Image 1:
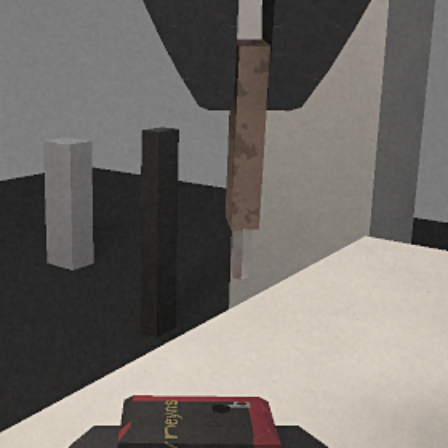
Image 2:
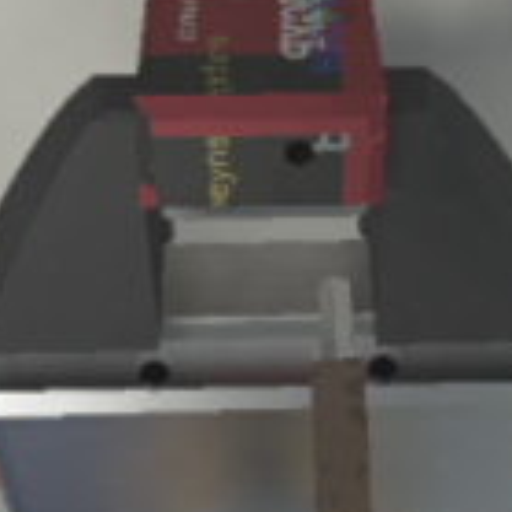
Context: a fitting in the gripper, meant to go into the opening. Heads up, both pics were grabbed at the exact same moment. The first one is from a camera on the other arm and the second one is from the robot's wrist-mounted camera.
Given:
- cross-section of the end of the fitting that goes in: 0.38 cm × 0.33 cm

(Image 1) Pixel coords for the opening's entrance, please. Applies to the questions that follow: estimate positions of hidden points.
(221, 408)

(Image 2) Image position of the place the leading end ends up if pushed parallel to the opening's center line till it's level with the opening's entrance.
(323, 143)

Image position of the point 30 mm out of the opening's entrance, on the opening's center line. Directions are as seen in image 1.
(225, 268)

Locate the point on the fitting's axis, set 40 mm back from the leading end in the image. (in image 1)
(249, 77)

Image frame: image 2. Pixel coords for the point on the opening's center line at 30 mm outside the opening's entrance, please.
(307, 308)

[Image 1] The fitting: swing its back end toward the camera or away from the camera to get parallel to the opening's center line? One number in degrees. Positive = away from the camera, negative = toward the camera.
+13

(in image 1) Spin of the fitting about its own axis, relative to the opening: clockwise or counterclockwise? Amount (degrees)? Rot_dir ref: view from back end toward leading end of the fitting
Hard to tell from this view: probably between 23° clockwise and 12° counterclockwise. I'd look again from closer, or from another side.

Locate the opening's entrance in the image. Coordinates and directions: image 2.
(299, 153)

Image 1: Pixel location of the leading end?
(239, 275)

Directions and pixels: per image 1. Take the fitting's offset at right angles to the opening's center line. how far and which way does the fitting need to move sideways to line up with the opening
2.8 mm left

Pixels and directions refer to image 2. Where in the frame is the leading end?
(334, 286)

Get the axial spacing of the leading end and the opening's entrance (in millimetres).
28.1 mm

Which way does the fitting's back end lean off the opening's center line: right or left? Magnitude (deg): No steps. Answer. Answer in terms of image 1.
right, 1°

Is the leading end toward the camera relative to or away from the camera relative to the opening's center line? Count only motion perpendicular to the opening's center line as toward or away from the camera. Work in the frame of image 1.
away

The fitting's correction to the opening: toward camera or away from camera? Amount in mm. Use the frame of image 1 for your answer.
Toward camera, 1.7 mm.

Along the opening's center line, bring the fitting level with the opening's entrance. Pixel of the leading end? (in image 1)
(235, 405)

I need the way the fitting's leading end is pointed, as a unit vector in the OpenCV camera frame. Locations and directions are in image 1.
[0.01, 0.91, 0.42]

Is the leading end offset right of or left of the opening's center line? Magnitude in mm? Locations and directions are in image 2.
right, 3.1 mm

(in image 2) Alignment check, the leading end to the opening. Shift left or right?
left
